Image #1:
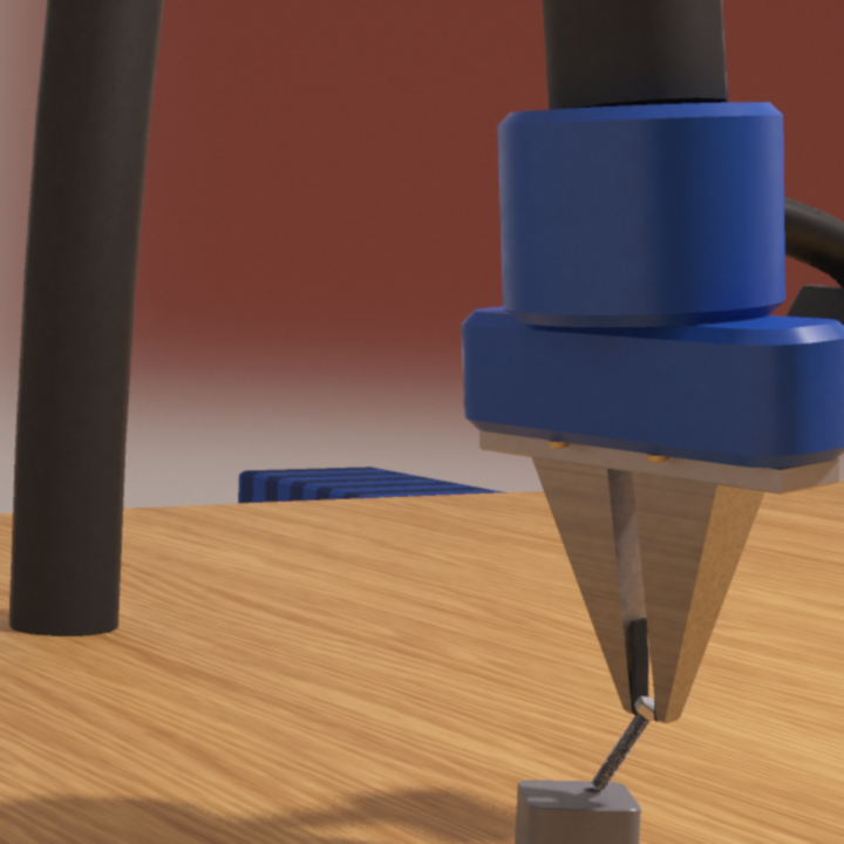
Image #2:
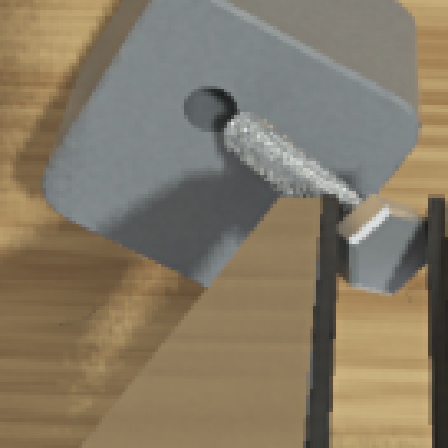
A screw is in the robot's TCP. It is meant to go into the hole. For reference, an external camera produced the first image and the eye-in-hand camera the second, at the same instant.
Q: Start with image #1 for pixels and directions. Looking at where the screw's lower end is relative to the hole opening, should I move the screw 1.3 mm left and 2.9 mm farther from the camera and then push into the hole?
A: Not yet. Tilt the screw's back end 27.8° left and 14.0° farther from the camera, pivoting on its tip. Then make that move, and guide it straight in.
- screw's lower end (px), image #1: [597, 785]
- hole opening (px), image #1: [592, 790]
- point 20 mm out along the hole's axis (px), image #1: [596, 711]
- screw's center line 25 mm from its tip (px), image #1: [649, 708]
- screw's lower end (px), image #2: [243, 133]
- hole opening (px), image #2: [210, 109]
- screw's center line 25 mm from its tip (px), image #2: [383, 247]
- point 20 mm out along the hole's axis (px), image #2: [182, 255]
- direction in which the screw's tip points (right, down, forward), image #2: [-0.44, -0.32, 0.84]
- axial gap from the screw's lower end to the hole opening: 2.1 mm
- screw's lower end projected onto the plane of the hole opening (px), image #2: [246, 120]
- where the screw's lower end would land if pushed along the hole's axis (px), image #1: [597, 793]
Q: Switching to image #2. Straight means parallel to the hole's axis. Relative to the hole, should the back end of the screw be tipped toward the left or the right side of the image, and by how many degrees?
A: Toward the left side, 25.5 degrees
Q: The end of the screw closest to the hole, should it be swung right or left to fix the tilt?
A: It should be swung right.
